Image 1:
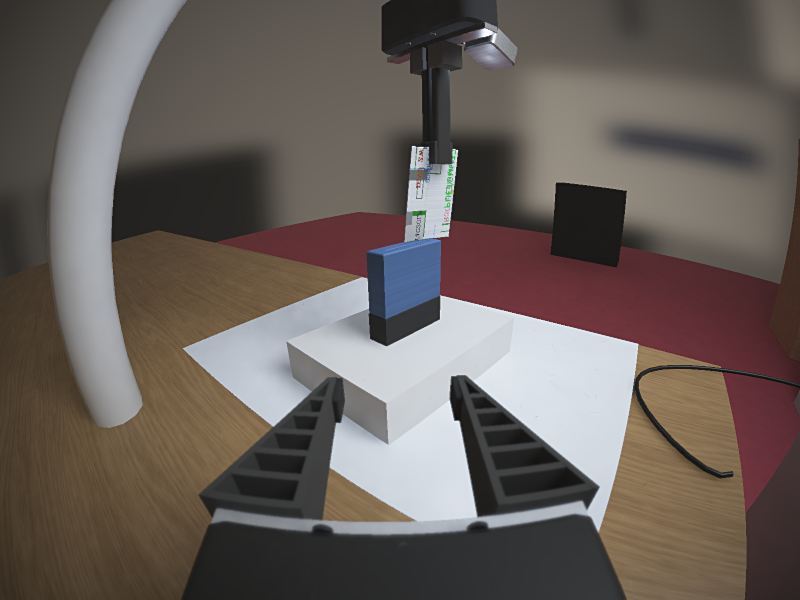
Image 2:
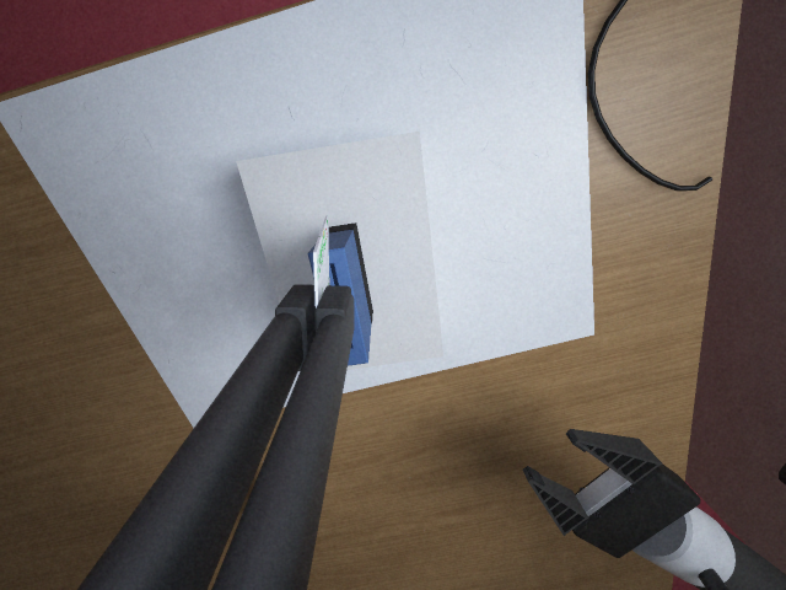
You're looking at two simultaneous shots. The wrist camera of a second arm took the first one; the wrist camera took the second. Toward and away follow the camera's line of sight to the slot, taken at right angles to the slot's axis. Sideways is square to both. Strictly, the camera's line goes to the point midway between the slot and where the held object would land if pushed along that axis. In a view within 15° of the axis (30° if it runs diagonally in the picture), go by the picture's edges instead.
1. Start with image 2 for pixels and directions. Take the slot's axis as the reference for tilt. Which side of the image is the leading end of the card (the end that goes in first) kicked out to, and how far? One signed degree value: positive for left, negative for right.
6°

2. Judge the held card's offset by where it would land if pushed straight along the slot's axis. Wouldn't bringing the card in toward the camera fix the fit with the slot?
No

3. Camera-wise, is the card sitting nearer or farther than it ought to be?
nearer

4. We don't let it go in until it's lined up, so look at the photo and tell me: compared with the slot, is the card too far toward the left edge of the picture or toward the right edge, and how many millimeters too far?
Toward the left edge, 16 mm

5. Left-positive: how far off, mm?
16 mm

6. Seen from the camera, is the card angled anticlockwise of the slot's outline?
No

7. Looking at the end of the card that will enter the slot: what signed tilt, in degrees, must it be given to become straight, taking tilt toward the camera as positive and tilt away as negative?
4°

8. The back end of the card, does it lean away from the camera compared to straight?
No
